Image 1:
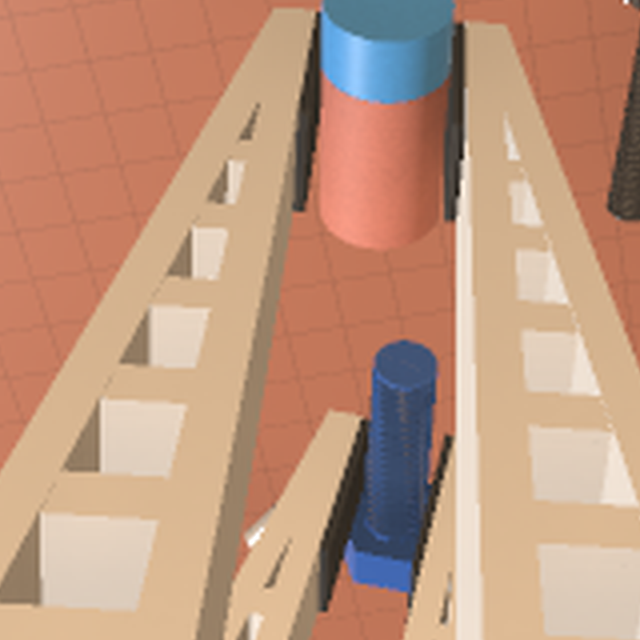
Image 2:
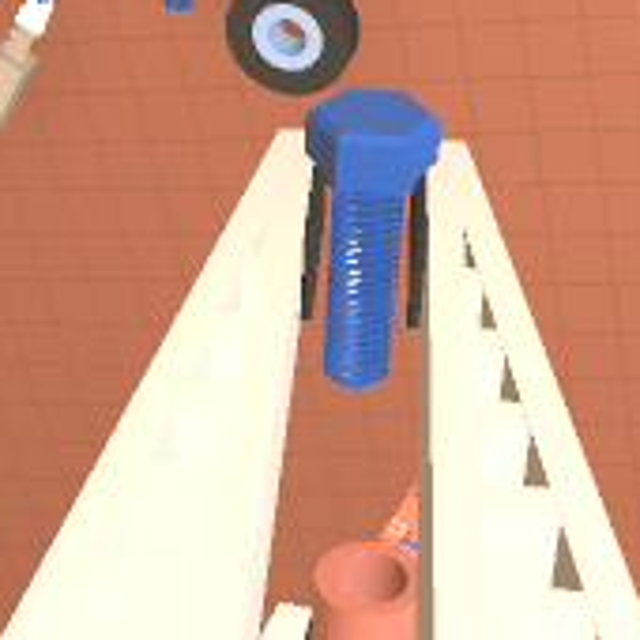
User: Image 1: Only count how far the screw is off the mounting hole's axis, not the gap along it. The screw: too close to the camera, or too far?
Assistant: Too far

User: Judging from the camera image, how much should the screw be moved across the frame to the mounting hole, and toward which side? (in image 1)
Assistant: 3.8 mm toward the left

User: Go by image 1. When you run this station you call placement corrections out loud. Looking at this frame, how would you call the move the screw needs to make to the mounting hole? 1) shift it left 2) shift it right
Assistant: 1

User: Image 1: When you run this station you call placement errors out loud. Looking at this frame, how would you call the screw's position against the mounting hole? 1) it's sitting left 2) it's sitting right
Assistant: 2

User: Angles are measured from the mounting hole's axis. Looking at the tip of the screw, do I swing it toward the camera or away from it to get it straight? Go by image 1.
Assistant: Toward

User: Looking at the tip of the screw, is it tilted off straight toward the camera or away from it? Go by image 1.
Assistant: Away

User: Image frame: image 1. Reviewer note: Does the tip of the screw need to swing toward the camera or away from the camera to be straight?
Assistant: The tip needs to swing 4° toward the camera.
